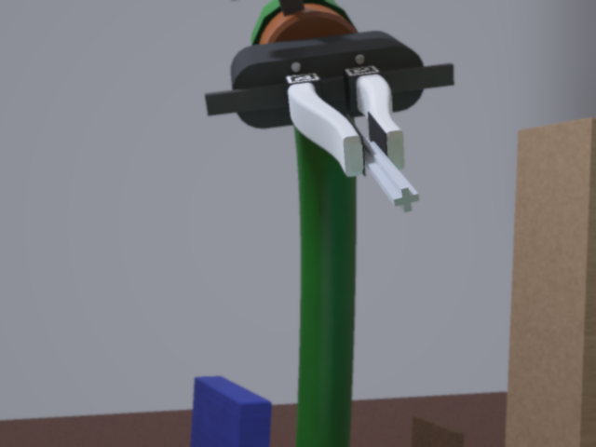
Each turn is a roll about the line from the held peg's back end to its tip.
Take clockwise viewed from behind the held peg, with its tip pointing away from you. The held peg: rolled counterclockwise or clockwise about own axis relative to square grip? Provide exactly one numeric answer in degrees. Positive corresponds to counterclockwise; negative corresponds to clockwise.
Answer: -6

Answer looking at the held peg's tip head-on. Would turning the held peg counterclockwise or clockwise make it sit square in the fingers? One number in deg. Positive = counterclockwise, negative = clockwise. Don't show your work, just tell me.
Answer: -6

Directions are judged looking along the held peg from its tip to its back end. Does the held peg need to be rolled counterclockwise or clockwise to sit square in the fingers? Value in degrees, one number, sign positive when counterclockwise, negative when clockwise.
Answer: -6
